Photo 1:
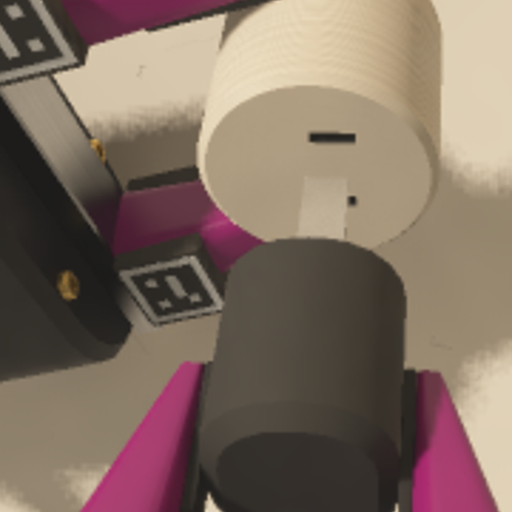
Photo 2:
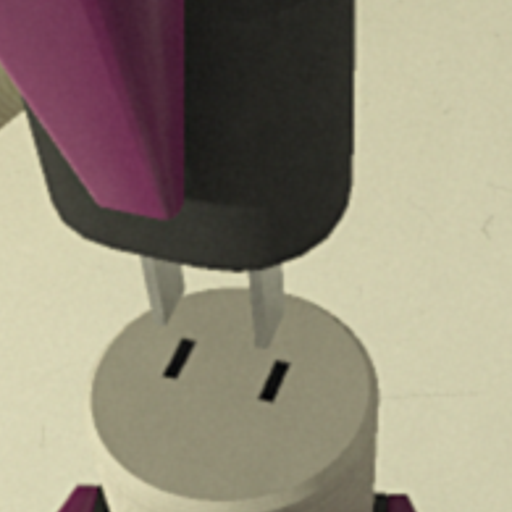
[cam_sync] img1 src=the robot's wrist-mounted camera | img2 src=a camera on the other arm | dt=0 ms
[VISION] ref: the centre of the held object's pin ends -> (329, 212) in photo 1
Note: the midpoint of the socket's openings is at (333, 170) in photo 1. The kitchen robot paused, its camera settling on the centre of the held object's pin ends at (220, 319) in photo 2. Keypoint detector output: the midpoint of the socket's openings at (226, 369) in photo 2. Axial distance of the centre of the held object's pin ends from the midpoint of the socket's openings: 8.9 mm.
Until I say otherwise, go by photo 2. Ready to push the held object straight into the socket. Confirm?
Yes. It's lined up and straight, so guide it straight in.
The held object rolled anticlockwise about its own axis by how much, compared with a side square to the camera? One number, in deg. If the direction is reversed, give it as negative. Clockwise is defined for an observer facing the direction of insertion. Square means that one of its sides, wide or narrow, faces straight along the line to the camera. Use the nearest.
-26
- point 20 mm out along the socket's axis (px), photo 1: (323, 267)
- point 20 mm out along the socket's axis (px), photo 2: (210, 249)
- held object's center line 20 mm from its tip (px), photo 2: (201, 183)
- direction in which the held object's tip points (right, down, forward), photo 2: [0.00, 0.57, 0.82]
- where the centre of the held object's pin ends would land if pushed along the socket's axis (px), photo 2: (226, 369)
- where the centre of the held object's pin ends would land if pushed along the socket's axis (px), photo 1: (333, 170)
